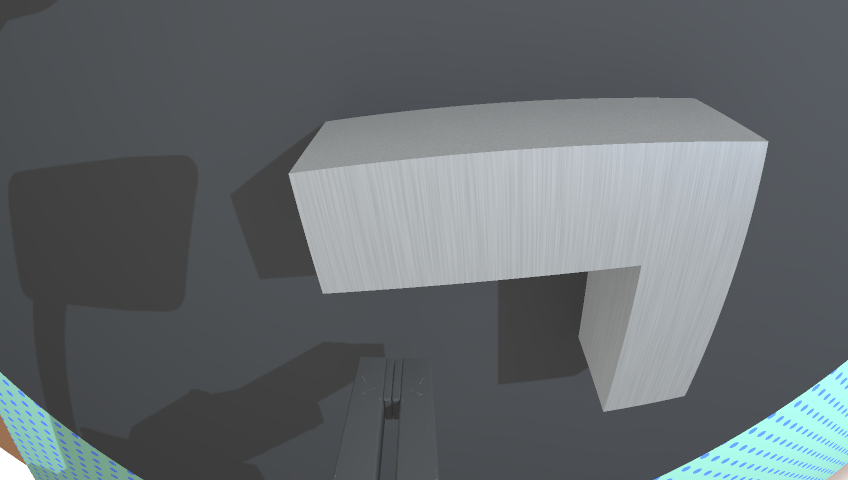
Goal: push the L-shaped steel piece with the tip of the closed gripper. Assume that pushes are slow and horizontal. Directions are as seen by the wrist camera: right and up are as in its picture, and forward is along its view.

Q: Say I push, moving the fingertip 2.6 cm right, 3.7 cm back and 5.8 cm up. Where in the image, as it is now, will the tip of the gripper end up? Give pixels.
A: (508, 145)

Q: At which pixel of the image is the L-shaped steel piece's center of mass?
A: (585, 231)

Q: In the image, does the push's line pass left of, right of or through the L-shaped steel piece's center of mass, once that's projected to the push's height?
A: Left of it

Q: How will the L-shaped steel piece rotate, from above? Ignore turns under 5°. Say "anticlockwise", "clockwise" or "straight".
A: clockwise

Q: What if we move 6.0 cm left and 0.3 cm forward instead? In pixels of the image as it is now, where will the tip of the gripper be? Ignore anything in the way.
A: (215, 356)

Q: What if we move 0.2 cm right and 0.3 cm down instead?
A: (401, 378)

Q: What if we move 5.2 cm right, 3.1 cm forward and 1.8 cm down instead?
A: (537, 387)

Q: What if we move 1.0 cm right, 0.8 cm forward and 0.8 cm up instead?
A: (428, 338)

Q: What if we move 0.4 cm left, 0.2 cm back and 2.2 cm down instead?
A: (383, 438)
